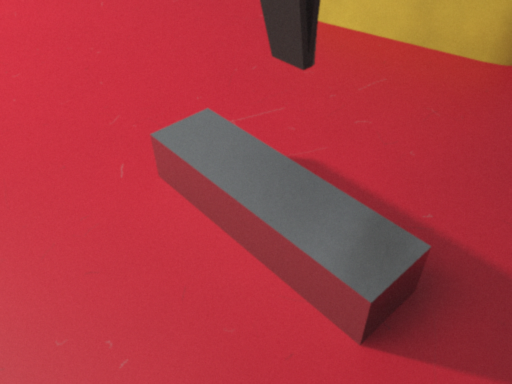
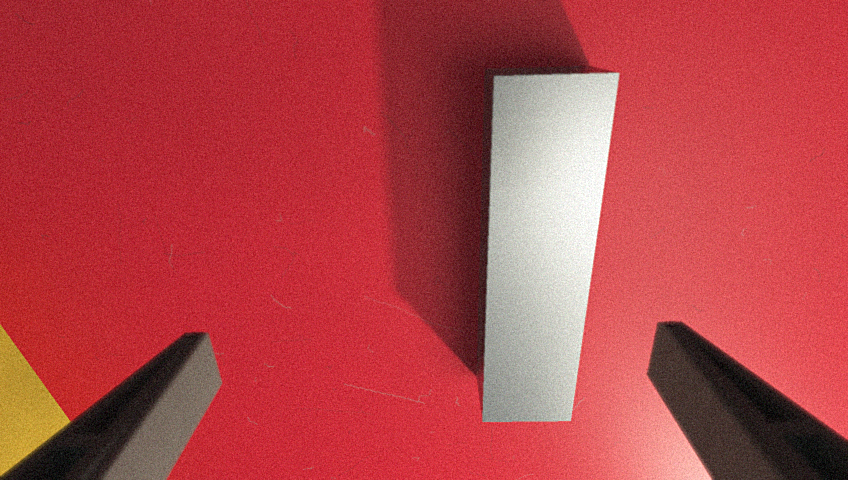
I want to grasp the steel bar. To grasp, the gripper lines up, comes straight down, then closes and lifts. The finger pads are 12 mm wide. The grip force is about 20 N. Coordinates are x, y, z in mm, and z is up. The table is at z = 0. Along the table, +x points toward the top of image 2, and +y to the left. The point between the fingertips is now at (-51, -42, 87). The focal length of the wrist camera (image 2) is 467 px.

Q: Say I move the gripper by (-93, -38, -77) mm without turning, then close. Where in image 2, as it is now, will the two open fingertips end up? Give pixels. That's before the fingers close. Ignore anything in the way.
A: (418, 418) and (617, 414)

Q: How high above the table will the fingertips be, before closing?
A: 10 mm

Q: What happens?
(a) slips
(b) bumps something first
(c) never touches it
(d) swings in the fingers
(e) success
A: c

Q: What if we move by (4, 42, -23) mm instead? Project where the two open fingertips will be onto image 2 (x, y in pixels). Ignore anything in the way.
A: (77, 279) and (429, 270)

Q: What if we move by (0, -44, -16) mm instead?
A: (438, 312) and (818, 303)

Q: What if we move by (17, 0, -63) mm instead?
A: (292, 179) and (571, 170)

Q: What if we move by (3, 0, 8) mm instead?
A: (193, 374) and (675, 365)

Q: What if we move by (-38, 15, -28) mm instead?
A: (230, 403) and (528, 397)

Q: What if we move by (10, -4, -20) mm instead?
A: (263, 264) and (642, 254)
